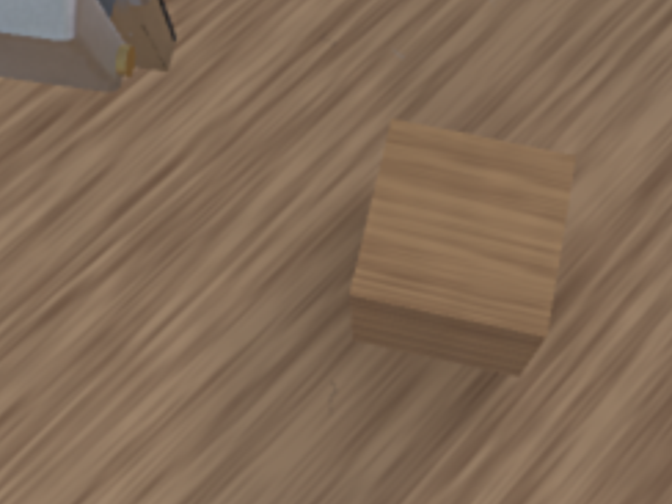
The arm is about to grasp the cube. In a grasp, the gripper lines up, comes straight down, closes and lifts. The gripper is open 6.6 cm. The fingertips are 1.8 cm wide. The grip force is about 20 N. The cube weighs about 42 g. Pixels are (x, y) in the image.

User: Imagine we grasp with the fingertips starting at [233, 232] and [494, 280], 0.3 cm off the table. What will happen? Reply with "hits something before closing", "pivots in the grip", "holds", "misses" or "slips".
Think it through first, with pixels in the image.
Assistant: Way in: a finger hits the cube at [521, 192].
Answer: hits something before closing
